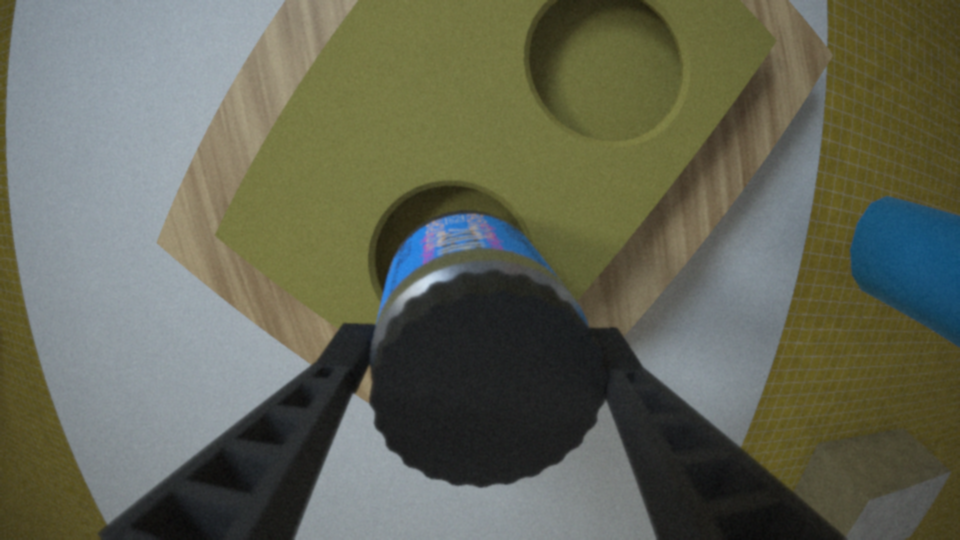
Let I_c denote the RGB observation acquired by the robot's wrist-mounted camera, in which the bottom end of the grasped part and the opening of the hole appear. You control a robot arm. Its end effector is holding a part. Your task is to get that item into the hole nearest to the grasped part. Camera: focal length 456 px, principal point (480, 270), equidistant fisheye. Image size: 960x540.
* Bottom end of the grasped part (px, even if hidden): (465, 284)
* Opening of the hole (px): (451, 265)
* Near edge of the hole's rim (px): (464, 187)
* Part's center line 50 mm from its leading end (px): (481, 357)
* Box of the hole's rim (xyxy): [373, 186, 530, 337]
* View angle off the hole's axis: 17°
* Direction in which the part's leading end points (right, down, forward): [-0.11, -0.32, 0.94]
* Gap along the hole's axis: 6.7 mm
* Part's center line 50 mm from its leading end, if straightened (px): (457, 350)
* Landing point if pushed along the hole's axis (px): (466, 278)
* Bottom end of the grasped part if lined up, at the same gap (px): (449, 271)
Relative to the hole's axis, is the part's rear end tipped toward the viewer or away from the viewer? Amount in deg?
Away, 1°
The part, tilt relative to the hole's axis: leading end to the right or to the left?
Left
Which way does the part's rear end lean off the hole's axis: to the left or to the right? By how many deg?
Right, 7°
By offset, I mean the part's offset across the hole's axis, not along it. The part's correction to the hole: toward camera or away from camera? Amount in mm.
Toward camera, 3.8 mm.
